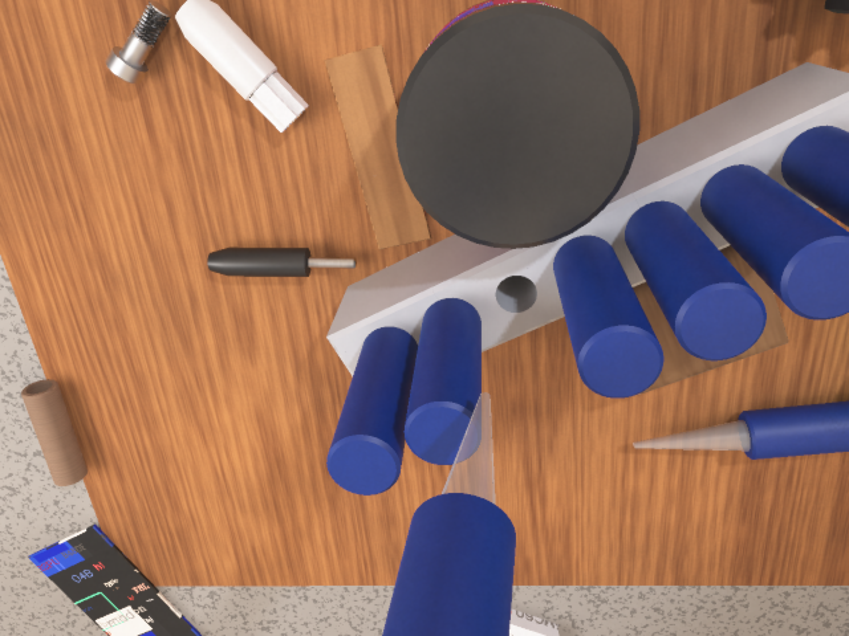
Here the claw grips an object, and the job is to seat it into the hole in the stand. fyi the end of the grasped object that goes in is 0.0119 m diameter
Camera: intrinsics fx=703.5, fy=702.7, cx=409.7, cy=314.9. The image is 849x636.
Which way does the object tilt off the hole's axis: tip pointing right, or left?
right

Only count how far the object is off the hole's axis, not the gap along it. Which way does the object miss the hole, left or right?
left

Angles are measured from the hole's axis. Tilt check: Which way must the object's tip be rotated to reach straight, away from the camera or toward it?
The tip must be rotated 2° away from the camera.

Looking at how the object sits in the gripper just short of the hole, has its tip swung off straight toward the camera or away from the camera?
Its tip has swung 2° toward the camera.

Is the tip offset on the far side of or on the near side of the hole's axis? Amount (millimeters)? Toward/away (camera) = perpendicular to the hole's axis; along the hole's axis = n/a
2.8 mm to the near side
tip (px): (485, 396)
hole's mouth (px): (516, 294)
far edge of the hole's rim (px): (517, 312)
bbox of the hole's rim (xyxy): [495, 275, 537, 312]
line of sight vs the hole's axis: 24 degrees
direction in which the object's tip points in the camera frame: [0.18, -0.47, 0.86]
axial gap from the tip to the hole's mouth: 62.6 mm
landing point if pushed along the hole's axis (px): (484, 288)
